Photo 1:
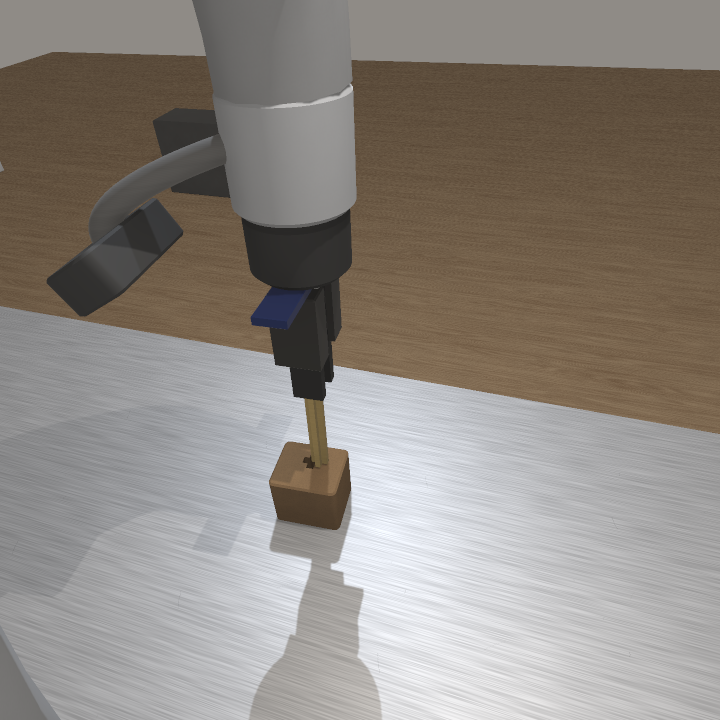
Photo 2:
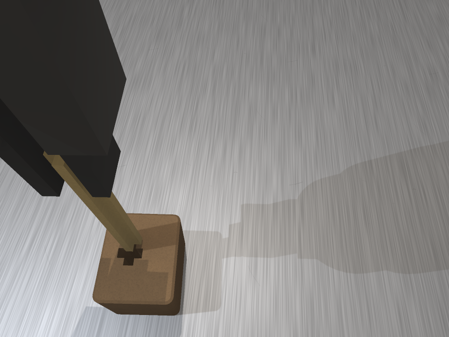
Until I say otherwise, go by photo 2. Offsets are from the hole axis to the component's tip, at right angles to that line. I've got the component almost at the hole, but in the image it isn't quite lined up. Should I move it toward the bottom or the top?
bottom
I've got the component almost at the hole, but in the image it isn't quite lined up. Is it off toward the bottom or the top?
top
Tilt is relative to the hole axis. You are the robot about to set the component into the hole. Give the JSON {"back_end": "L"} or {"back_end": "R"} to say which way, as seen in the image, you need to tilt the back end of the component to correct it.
{"back_end": "R"}
